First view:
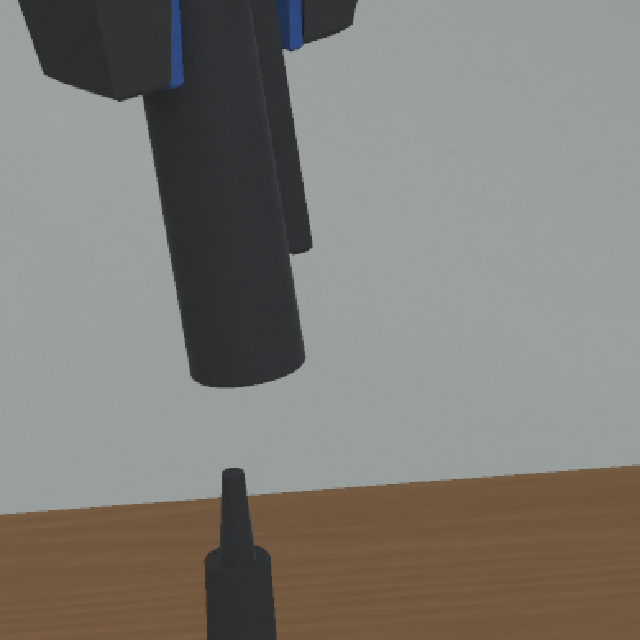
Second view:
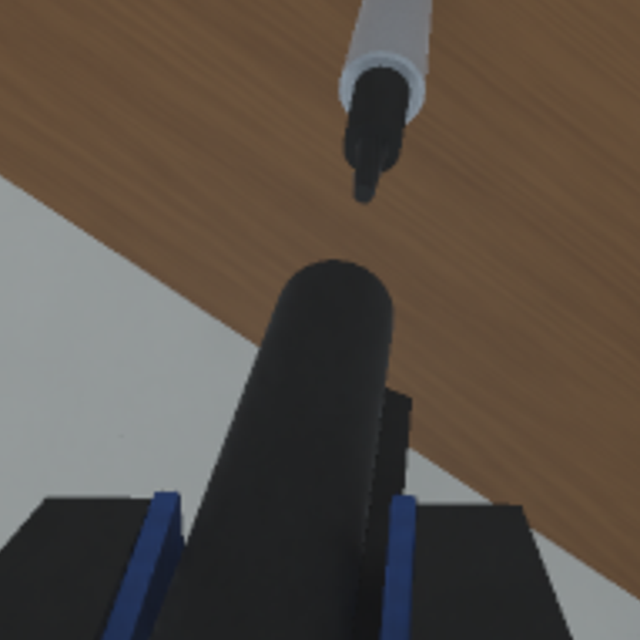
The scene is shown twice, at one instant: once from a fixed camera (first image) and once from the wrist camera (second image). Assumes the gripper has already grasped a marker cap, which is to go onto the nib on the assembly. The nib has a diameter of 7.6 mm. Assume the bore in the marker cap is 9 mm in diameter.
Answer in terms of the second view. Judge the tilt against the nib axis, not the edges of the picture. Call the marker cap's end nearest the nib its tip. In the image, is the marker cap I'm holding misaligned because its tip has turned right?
Yes
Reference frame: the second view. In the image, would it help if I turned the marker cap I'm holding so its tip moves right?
No
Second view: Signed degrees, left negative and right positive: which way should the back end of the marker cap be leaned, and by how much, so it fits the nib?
+1.8°
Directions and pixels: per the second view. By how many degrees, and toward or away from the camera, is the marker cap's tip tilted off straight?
8.8 degrees, away from the camera.
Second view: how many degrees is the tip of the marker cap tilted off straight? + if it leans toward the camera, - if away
-8.8°
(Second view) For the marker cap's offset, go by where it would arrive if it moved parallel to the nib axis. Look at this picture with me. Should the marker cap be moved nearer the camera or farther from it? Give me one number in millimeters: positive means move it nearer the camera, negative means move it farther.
+5.1 mm
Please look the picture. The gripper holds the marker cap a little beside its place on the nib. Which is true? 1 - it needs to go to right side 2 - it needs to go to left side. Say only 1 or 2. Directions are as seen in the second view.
1
